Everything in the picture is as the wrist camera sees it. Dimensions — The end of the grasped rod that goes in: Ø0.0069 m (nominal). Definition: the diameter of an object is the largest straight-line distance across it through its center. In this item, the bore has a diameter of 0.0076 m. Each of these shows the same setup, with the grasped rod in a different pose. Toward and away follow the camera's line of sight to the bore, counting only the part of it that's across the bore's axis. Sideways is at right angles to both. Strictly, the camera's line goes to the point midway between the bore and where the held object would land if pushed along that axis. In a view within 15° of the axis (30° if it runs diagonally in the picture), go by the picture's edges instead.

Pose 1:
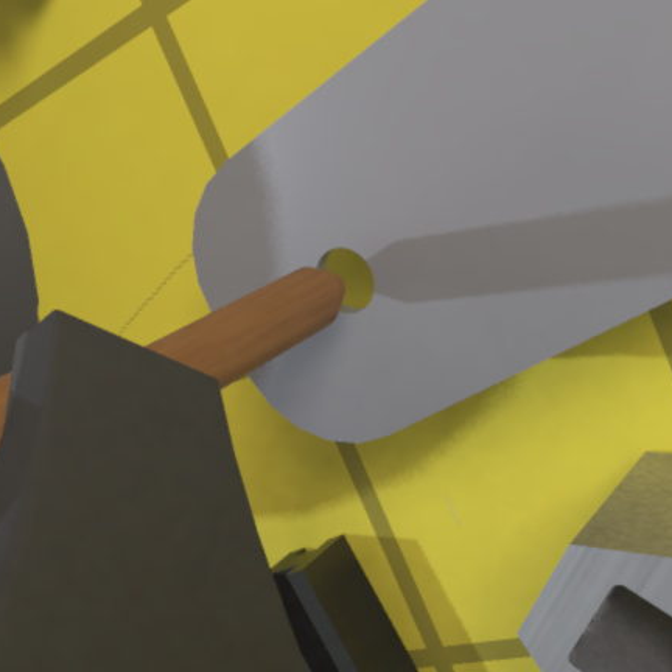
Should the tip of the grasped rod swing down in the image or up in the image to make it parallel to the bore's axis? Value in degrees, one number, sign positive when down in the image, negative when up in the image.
0
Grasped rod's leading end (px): (331,287)
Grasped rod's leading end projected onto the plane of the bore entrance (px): (345,279)

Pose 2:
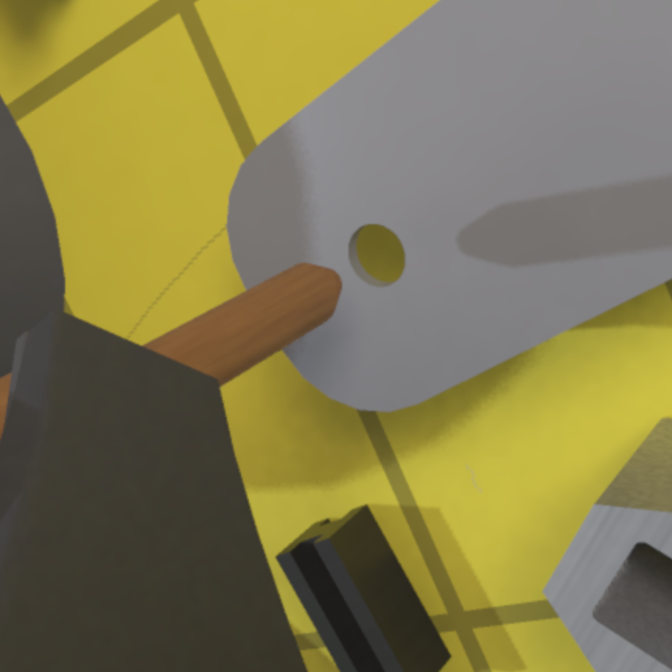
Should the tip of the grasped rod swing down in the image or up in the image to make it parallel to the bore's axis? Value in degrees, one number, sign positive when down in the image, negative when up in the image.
0
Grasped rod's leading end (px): (328,282)
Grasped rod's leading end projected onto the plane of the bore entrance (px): (376,255)

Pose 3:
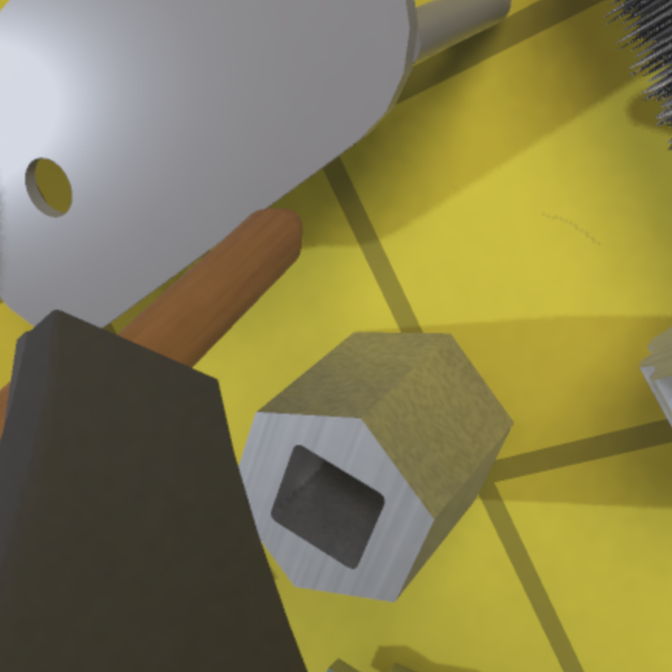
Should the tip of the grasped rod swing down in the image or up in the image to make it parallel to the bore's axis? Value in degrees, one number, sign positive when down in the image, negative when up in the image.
7
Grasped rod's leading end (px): (288,223)
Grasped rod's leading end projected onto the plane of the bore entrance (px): (290,222)

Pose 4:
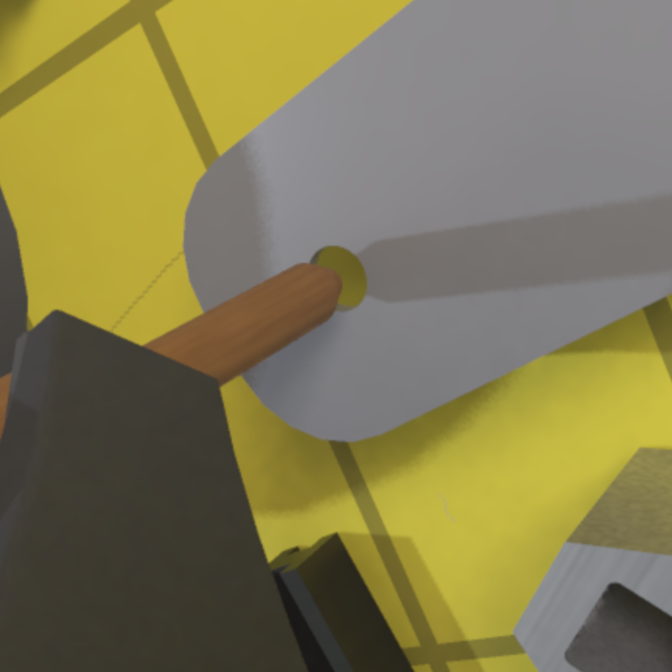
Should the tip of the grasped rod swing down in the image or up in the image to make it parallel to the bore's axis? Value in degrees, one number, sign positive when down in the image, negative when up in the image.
0
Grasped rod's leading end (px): (328,282)
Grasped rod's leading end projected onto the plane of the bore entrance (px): (336,278)

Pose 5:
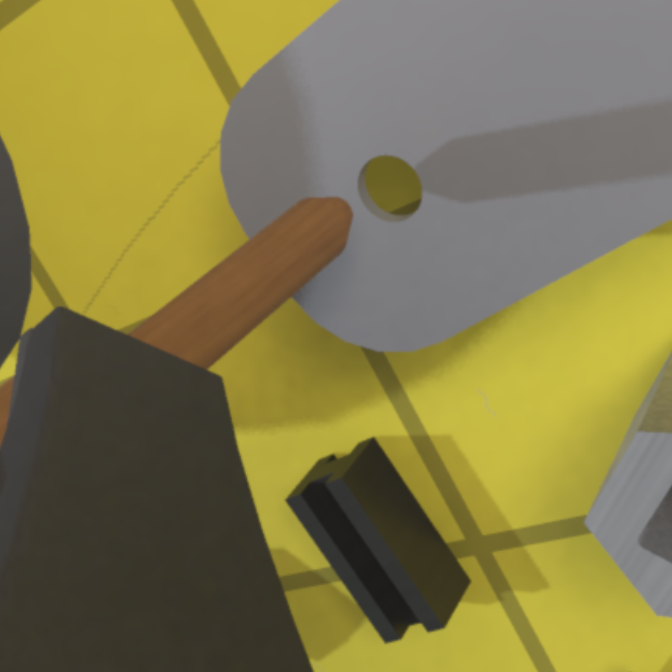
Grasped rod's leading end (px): (339,211)
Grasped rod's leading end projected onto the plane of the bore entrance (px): (365,189)

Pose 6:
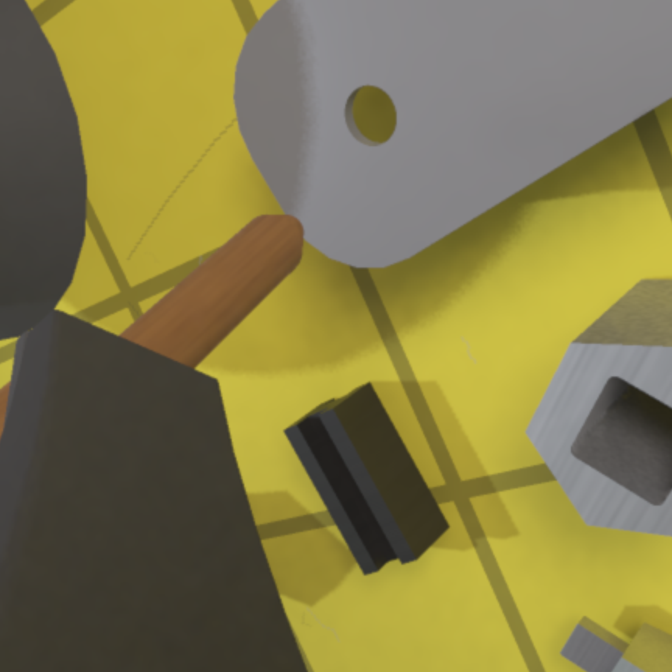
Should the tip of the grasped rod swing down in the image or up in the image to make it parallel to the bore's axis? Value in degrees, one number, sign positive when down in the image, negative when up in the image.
9
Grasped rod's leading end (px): (289,229)
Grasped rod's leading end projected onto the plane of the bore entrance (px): (406,171)

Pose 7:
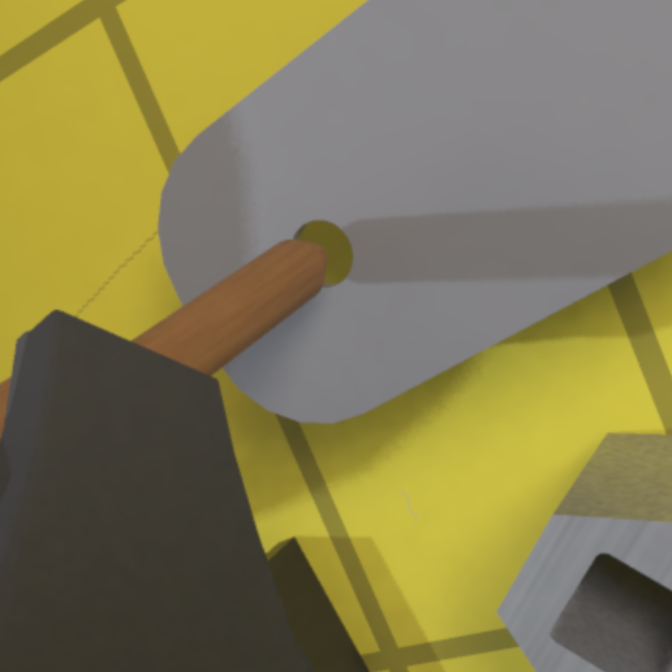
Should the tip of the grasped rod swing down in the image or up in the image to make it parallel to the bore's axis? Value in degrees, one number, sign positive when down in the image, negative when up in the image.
5
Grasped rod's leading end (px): (314,257)
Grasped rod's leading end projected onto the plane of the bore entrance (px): (318,254)

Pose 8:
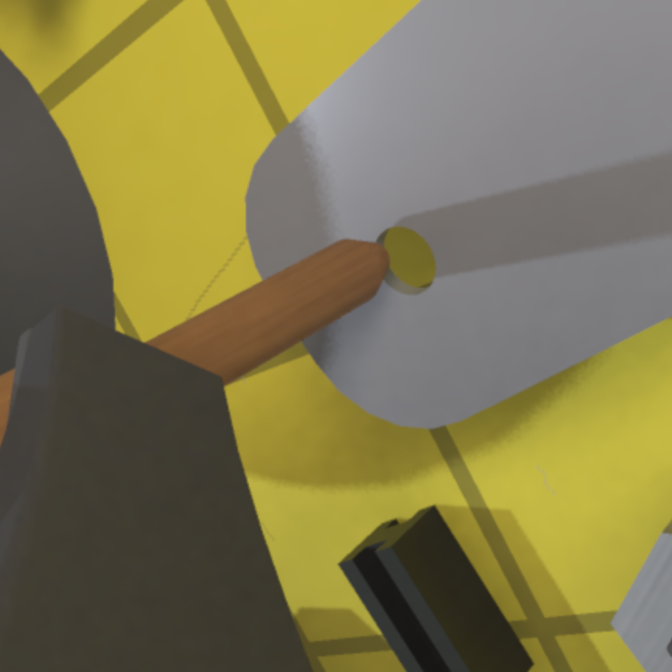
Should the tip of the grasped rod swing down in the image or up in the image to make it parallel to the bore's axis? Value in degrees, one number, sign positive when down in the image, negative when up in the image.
-3
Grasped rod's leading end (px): (376,257)
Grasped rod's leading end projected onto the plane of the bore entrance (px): (380,255)
